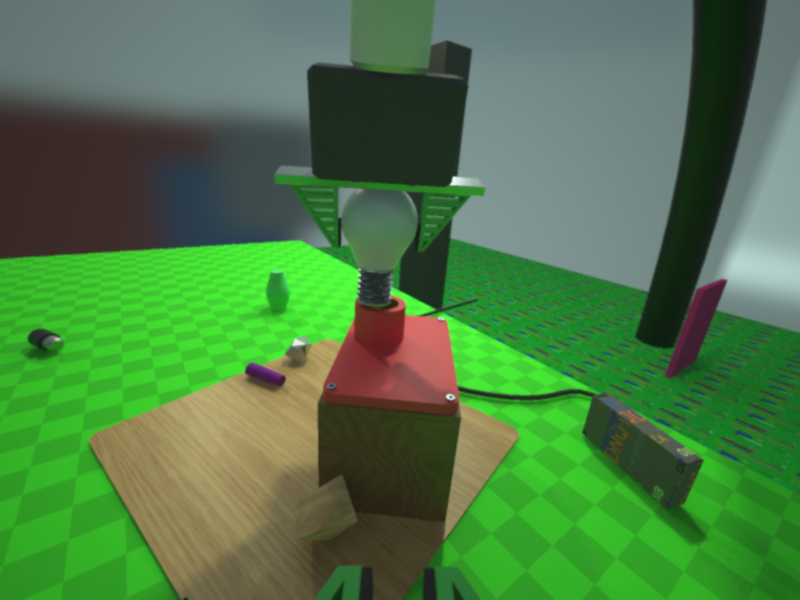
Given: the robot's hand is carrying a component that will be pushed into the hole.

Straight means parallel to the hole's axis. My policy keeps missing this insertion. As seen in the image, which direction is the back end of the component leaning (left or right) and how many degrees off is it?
Right, 2 degrees
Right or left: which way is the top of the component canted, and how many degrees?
Right, 2 degrees
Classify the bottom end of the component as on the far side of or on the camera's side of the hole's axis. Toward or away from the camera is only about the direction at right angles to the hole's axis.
Camera's side
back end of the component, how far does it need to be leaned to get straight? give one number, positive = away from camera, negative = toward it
-4°
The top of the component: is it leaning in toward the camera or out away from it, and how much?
Out away from the camera, 4 degrees
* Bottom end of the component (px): [373, 301]
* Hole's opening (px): [380, 302]
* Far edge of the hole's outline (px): [380, 296]
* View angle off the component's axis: 73°
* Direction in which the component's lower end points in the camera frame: [-0.09, 0.96, 0.28]
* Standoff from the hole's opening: 2.6 mm
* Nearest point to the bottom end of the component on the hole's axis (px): [380, 299]
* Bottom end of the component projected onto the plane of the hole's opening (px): [373, 304]
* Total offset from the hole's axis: 7.4 mm
